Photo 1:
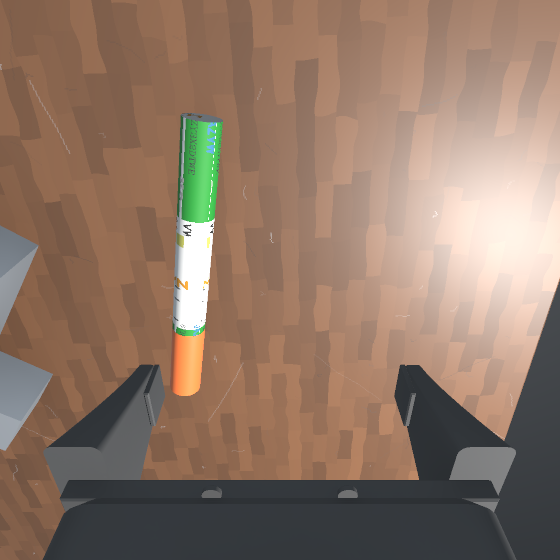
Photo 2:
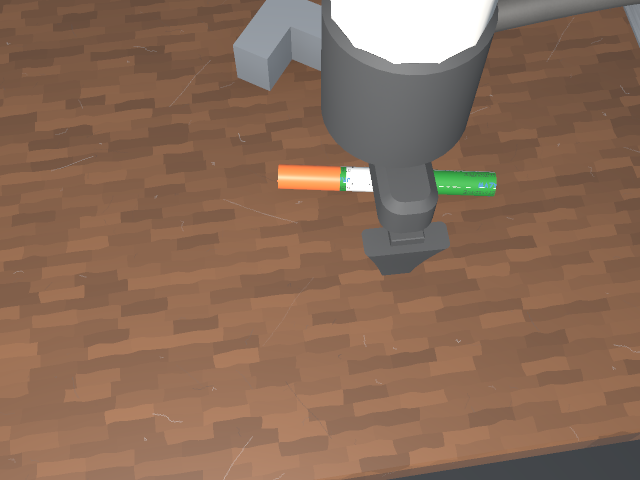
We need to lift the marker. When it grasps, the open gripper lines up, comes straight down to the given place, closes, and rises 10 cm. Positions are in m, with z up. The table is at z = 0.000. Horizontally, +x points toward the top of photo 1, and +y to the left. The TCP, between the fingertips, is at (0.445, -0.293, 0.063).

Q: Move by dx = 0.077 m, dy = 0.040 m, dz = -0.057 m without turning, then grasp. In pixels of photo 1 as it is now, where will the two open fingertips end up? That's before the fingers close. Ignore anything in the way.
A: (70, 133) and (288, 133)

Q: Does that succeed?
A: Yes

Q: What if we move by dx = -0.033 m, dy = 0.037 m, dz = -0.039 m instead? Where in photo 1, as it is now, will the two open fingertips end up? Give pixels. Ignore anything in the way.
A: (114, 374) and (291, 374)

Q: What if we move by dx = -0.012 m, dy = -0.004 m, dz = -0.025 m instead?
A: (189, 360) and (387, 360)
